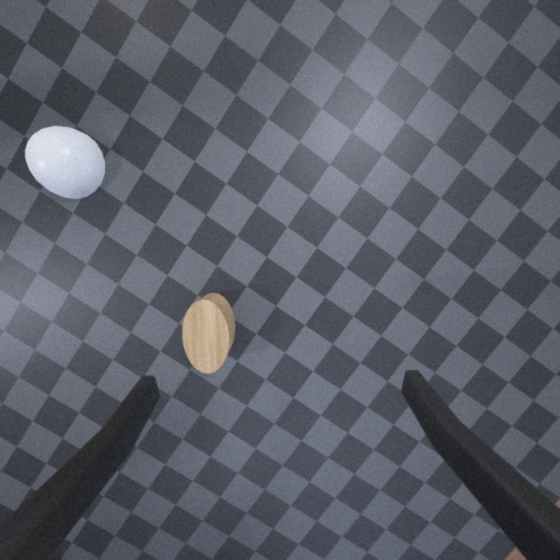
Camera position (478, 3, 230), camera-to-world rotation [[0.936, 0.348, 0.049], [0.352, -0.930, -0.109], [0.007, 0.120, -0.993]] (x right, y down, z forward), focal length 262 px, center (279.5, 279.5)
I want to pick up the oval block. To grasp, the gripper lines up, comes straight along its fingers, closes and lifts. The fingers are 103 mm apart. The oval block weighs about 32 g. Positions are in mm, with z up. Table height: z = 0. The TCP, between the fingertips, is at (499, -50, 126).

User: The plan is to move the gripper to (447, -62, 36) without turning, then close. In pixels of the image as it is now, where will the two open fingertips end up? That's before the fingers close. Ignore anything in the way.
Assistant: (141, 315) and (278, 313)

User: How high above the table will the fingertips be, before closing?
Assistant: 36 mm

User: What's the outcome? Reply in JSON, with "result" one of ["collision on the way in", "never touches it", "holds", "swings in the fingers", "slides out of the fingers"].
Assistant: {"result": "never touches it"}

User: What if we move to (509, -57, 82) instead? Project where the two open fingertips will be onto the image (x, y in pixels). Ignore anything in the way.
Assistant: (203, 365) and (378, 361)

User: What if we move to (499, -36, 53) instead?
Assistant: (211, 314) and (360, 311)

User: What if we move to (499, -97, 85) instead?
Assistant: (165, 422) and (338, 418)

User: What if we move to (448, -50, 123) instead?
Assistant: (44, 344) and (289, 339)

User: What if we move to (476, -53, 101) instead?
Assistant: (135, 352) and (336, 348)

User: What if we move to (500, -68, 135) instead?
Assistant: (137, 439) and (398, 434)

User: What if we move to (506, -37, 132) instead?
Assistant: (178, 371) and (439, 366)

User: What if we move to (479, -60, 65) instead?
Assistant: (167, 342) and (325, 339)
